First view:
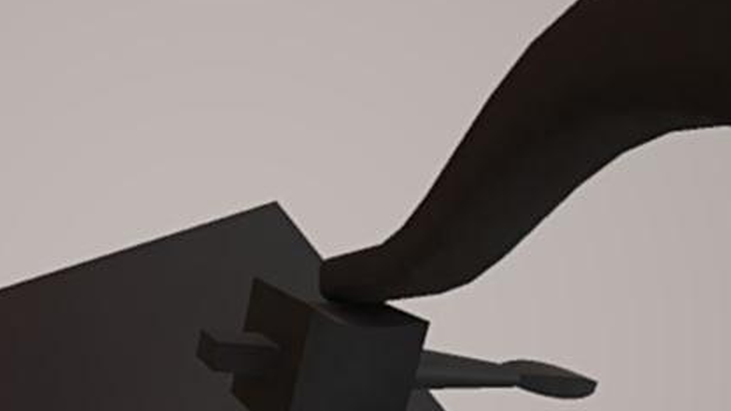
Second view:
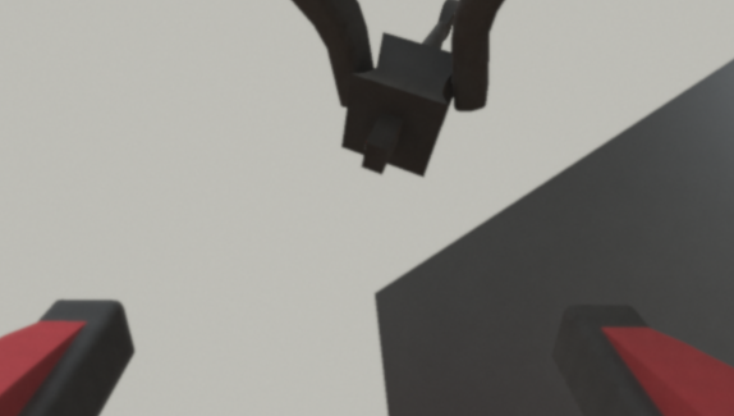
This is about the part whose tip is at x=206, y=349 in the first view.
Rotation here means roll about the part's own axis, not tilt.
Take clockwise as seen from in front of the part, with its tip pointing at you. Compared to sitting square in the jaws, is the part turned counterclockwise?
No
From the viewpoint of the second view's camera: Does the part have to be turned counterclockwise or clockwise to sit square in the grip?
Counterclockwise
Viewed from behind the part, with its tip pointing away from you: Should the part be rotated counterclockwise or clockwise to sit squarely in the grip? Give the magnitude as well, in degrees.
Clockwise, 18 degrees
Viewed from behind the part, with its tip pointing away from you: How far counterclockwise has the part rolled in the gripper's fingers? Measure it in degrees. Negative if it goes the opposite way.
+18
